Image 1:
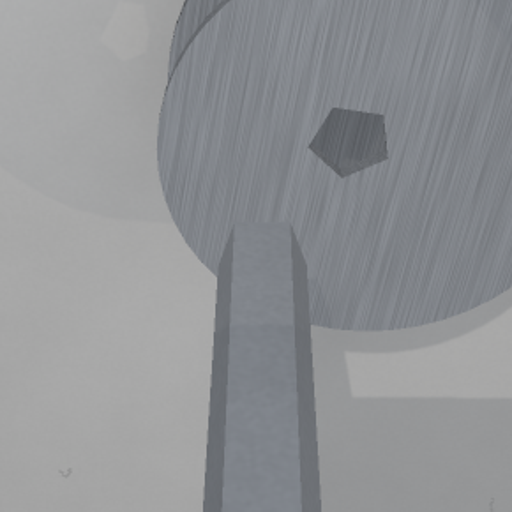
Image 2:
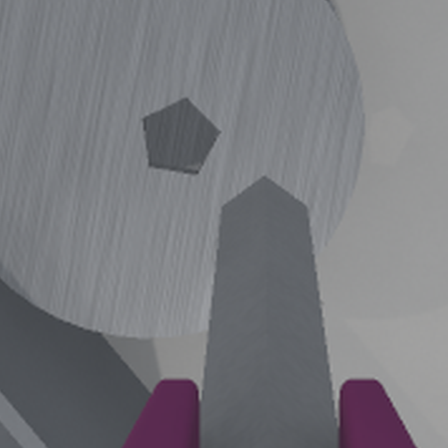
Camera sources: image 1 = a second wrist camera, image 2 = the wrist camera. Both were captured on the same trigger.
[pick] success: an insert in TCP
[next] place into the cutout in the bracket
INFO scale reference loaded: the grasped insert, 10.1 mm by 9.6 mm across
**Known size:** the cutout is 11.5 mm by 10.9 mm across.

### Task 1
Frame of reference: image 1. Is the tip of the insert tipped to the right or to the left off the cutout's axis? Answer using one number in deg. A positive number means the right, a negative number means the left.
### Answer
1
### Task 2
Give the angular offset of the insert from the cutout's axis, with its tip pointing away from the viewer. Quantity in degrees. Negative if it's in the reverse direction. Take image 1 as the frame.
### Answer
0
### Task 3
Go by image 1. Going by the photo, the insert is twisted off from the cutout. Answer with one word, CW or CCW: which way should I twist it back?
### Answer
CW
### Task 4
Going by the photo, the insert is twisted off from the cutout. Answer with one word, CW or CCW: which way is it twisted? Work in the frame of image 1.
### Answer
CCW
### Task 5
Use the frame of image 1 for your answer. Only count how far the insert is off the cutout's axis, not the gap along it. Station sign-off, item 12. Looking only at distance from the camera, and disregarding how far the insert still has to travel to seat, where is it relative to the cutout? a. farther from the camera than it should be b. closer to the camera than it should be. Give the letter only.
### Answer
b
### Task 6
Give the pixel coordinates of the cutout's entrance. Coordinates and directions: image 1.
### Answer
(350, 141)
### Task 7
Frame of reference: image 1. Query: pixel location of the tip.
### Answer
(262, 252)
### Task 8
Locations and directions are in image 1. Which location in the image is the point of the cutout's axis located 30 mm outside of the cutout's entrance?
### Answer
(372, 272)
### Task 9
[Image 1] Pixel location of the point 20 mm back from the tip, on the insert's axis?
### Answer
(262, 373)
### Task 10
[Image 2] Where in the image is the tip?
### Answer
(264, 219)
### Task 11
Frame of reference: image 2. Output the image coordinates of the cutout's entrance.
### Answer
(179, 138)
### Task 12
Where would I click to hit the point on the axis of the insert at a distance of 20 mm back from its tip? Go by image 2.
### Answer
(265, 287)
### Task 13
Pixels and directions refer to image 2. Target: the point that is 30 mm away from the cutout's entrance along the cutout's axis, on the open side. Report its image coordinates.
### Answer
(157, 204)
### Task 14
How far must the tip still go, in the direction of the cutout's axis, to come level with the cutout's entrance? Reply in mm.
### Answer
28.8 mm
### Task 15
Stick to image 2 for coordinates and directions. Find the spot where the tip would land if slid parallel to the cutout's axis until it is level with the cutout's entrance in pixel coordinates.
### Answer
(265, 152)
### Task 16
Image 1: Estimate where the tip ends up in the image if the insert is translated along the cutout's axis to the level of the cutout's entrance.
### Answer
(260, 129)
